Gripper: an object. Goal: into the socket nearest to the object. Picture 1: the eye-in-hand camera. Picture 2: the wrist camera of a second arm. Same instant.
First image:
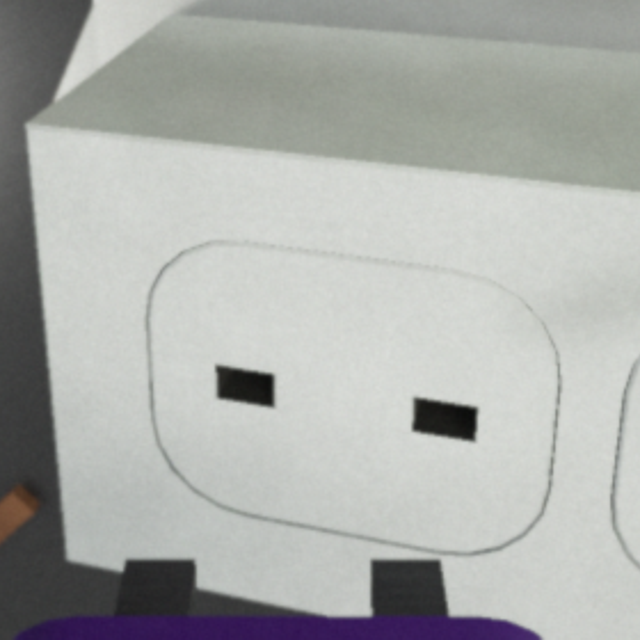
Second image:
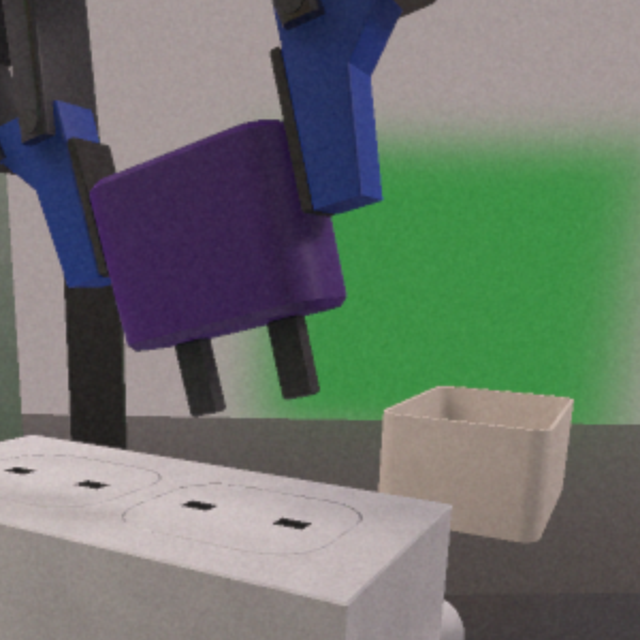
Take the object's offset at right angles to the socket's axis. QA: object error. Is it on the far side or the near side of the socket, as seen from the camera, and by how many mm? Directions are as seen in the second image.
Far side, 2.3 mm

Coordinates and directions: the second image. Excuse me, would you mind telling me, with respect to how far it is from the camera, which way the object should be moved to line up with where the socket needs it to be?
Nearer the camera

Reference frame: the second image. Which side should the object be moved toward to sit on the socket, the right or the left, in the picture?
left

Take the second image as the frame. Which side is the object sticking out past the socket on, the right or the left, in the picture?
right

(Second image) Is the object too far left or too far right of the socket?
right

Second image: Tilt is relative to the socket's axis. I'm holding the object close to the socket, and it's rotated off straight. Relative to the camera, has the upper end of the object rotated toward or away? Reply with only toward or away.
away

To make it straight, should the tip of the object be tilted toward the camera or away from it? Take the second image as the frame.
The tip should be tilted 7° away from the camera.

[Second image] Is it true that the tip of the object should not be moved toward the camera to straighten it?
Yes

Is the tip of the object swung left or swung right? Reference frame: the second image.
It's swung right.

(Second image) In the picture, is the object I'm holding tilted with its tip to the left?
No

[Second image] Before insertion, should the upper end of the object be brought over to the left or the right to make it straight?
right
